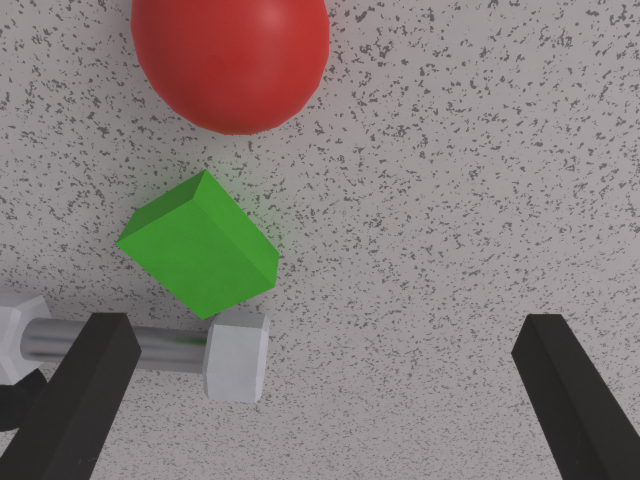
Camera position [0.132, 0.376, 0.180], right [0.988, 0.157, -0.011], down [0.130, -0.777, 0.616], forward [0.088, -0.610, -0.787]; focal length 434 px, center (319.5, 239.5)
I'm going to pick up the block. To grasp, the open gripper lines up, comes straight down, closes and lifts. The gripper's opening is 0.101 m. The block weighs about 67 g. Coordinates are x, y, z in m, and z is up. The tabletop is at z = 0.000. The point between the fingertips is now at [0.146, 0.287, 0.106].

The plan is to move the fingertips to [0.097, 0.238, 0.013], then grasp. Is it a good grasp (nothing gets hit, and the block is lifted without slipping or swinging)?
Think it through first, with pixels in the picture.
Open fingertips: [107, 238] and [312, 239]
Their height above the table: 0.013 m
Way in: clear.
The fingers overlap it by 0.013 m from their tips.
Width at the pads: 0.059 m
Once gripped, the pads press on it about 15° from head-on.
Weight: about 67 g
Center of mass: [204, 248], 0.008 m horizontally from the middle of where it's gripped
The pads can hold that.
Answer: Yes.
